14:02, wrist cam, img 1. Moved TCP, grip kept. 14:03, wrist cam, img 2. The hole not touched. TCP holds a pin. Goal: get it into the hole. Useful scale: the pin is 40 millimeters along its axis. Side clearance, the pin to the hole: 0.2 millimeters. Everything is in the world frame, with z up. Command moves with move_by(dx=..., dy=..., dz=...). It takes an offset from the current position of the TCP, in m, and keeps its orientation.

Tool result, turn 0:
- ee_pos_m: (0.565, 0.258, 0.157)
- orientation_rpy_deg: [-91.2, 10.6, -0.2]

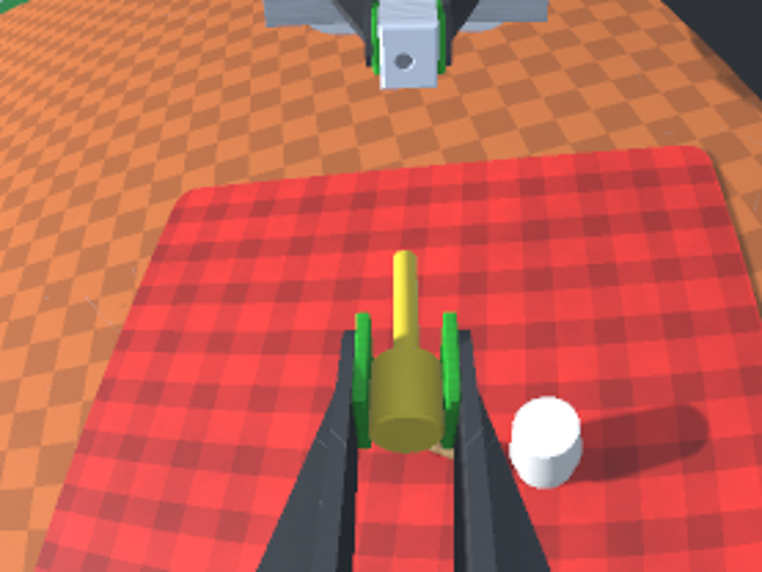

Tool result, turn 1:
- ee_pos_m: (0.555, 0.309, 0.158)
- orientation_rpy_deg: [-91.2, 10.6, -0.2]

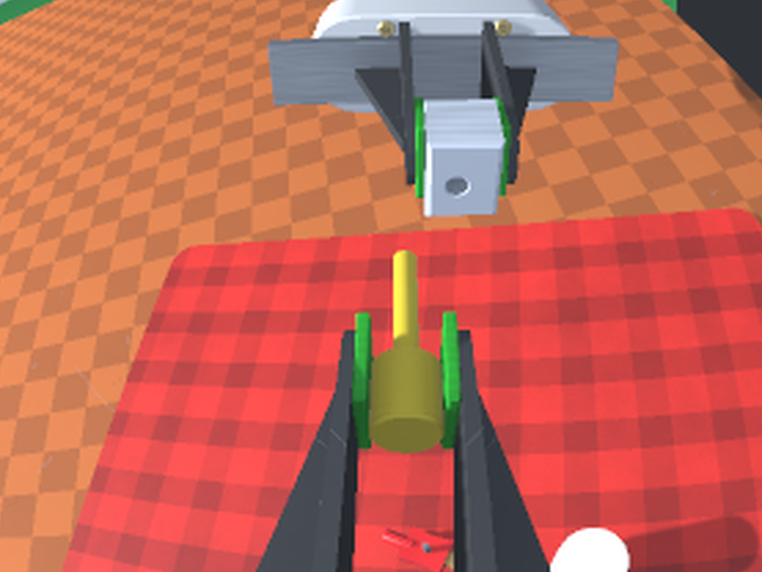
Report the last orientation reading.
[-91.2, 10.6, -0.2]
